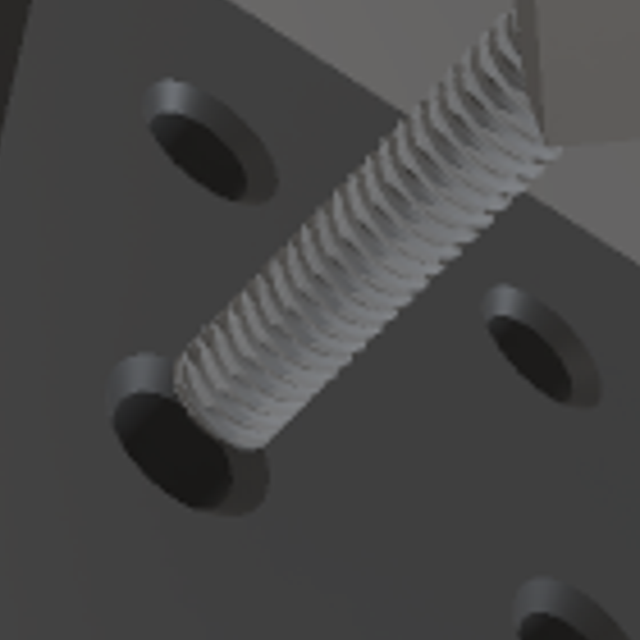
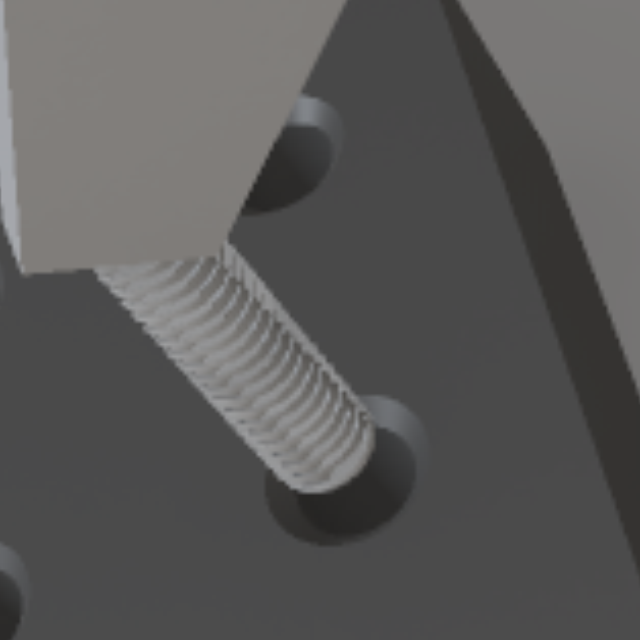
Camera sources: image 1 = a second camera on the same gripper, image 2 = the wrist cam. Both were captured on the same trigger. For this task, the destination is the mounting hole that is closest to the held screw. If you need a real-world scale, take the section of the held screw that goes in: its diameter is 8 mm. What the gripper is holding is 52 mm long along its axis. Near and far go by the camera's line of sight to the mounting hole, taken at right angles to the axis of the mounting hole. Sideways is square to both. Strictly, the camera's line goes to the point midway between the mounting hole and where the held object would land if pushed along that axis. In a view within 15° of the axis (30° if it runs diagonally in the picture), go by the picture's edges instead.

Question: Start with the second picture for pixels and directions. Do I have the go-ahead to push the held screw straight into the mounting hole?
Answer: Yes. It's lined up and straight, so guide it straight in.
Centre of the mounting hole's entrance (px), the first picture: [188, 434]
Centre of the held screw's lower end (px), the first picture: [220, 402]
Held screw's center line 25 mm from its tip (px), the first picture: [477, 139]
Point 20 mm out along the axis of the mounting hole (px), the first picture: [385, 230]
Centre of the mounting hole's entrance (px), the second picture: [345, 468]
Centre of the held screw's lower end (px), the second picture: [325, 447]
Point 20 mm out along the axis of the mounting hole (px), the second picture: [219, 321]
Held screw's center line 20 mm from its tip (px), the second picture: [194, 295]
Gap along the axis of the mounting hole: 3 mm
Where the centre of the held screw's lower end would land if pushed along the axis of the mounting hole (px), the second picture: [344, 470]
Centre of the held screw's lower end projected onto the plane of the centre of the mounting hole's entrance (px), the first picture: [189, 433]
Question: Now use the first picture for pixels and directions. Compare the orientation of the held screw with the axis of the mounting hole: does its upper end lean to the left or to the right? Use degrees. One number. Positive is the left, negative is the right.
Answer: 0
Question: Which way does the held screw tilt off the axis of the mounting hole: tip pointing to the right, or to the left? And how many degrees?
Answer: 0°
